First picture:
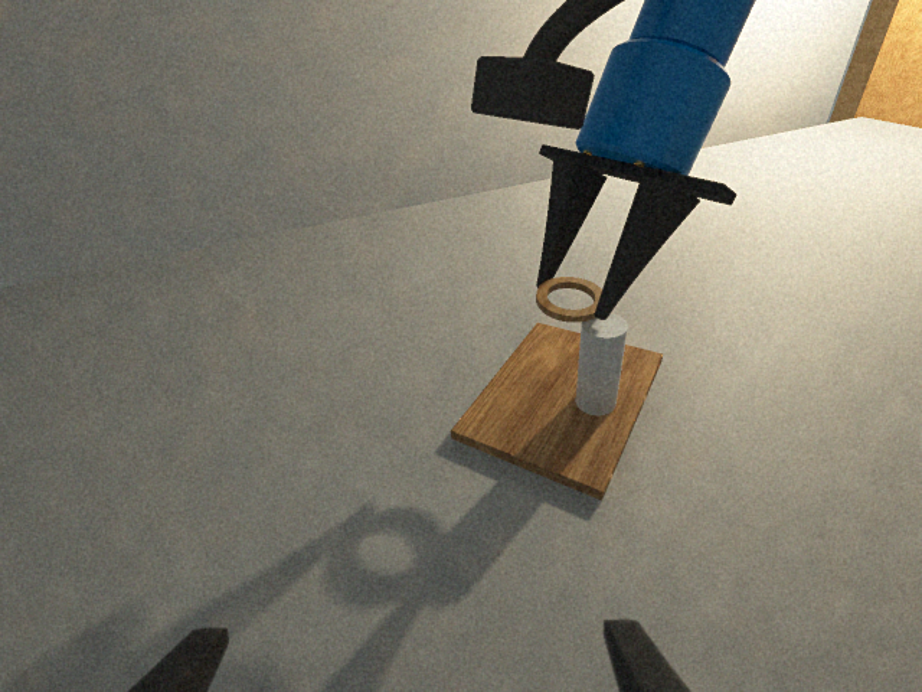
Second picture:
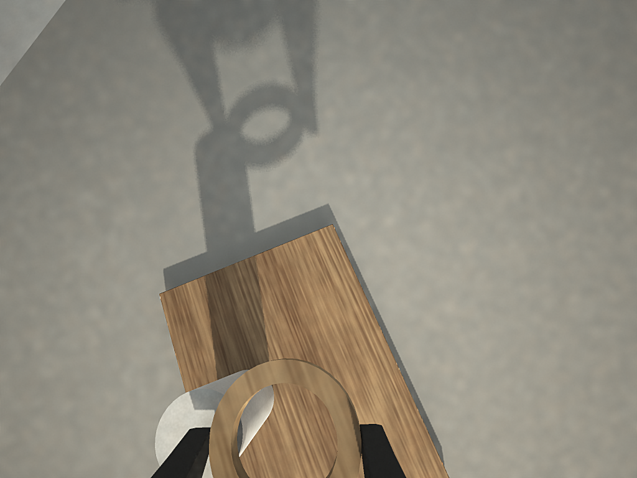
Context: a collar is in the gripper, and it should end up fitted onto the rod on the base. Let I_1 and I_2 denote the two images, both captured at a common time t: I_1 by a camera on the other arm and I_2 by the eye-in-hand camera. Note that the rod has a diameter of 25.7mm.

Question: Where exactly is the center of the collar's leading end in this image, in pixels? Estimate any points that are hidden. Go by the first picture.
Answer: (569, 301)

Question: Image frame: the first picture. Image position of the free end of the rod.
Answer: (604, 324)

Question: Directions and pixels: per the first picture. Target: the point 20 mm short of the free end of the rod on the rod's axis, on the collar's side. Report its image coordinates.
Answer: (607, 294)

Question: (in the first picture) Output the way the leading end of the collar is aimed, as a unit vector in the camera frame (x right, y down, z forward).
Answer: [0.03, 0.75, 0.67]

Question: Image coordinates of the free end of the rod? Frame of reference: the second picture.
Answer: (198, 436)

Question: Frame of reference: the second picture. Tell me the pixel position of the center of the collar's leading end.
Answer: (287, 436)

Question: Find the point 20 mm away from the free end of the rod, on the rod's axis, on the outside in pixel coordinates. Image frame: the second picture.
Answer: (166, 462)

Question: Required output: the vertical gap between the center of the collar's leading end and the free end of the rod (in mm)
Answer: 4.1

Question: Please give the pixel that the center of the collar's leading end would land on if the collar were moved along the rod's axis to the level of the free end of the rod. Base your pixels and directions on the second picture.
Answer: (288, 432)

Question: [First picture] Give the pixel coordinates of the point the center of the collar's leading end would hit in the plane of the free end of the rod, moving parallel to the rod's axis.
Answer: (569, 307)

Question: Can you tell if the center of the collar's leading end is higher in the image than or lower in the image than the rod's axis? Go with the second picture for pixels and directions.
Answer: higher

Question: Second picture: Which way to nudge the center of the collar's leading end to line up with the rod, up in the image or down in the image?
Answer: down

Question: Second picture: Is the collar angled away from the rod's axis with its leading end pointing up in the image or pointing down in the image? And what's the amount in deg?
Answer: 1° up

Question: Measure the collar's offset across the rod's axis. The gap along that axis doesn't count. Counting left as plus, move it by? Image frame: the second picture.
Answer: 26.2 mm
